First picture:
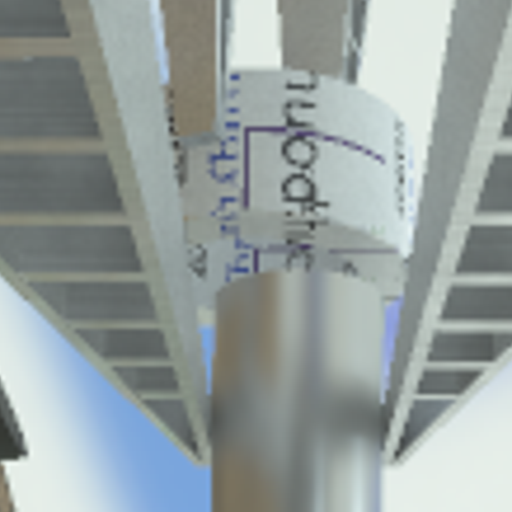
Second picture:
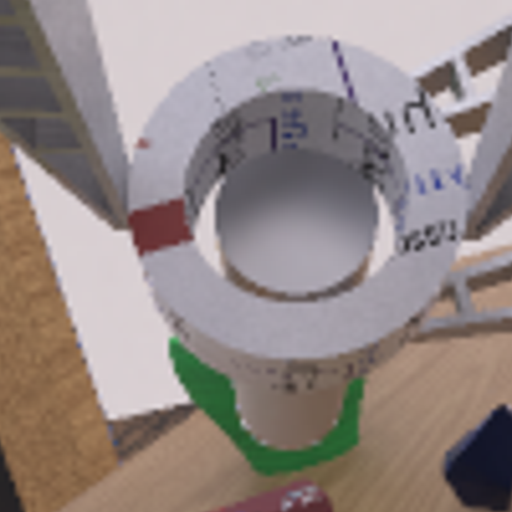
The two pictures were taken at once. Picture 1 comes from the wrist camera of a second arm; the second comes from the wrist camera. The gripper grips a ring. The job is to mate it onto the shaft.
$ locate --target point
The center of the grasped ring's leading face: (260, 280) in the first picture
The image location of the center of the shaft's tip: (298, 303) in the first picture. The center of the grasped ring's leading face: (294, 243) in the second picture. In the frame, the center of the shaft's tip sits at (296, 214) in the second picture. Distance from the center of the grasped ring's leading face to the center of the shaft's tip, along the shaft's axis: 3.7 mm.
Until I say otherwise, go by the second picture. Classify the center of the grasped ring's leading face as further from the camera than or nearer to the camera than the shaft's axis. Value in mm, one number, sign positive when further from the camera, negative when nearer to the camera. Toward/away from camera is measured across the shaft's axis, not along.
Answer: -5
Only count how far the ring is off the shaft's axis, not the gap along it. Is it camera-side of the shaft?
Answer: Yes.
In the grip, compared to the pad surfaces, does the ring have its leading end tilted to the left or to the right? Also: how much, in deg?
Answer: 0.0°
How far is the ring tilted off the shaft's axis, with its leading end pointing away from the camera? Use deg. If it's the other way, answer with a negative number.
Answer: -0.4
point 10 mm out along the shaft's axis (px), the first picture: (299, 227)
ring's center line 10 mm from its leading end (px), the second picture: (295, 215)
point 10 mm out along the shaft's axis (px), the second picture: (297, 185)
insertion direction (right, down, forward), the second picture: [0.03, 0.17, 0.99]
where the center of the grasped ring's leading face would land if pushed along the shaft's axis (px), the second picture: (294, 252)
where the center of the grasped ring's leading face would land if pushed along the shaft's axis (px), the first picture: (259, 308)
